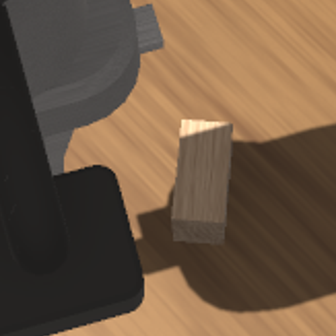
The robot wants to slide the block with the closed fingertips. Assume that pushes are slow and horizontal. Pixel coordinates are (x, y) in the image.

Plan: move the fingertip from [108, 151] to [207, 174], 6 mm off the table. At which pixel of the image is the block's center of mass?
[202, 182]

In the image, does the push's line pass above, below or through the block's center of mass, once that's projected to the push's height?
Above it

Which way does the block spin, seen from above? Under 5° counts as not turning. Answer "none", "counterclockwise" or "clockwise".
clockwise
